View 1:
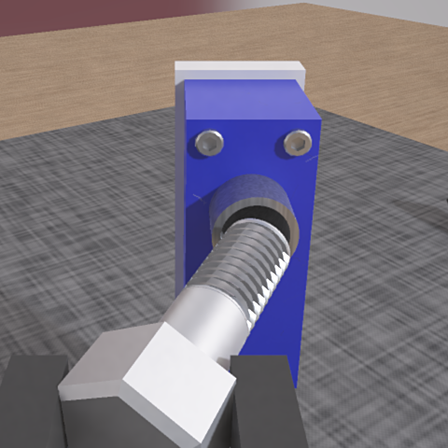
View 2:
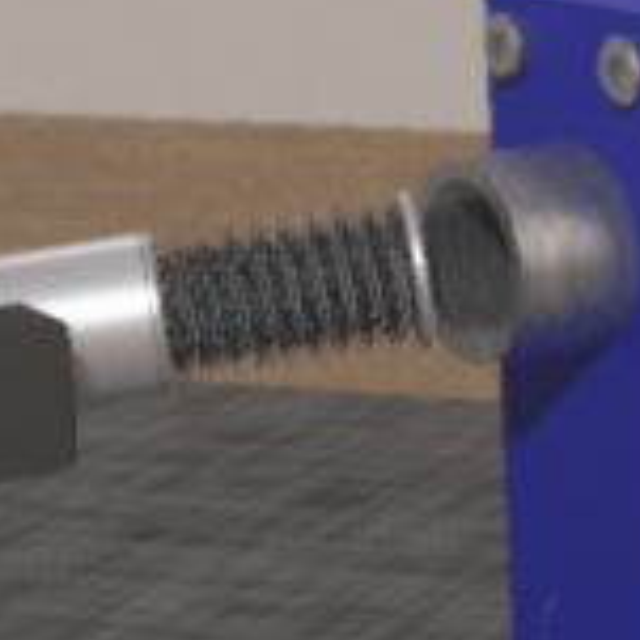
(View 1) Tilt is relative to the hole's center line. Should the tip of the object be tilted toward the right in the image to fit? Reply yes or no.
no
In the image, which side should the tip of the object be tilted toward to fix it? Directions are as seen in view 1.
Left
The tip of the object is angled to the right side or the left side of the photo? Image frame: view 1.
It is angled to the right side.
